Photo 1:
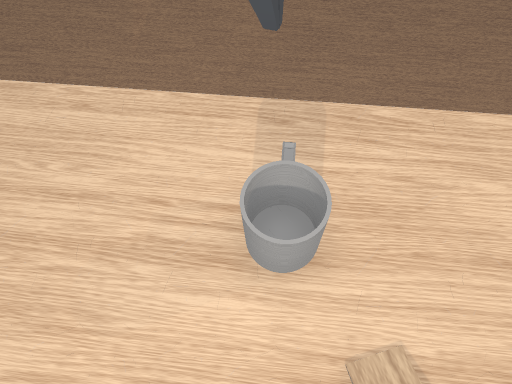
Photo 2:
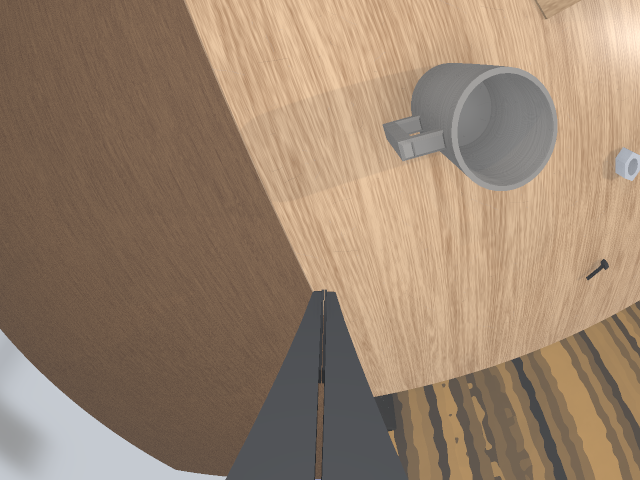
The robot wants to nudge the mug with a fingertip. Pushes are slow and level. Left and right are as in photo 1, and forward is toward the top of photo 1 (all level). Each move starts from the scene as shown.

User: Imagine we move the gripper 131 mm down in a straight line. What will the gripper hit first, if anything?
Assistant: Nothing

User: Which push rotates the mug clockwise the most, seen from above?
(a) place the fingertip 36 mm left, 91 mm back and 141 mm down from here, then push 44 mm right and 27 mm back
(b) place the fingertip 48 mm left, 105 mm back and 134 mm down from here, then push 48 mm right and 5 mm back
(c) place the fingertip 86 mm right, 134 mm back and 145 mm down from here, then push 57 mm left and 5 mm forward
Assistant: (c)

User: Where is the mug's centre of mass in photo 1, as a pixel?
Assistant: [283, 216]

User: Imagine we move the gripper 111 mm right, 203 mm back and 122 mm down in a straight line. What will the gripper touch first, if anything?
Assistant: Nothing
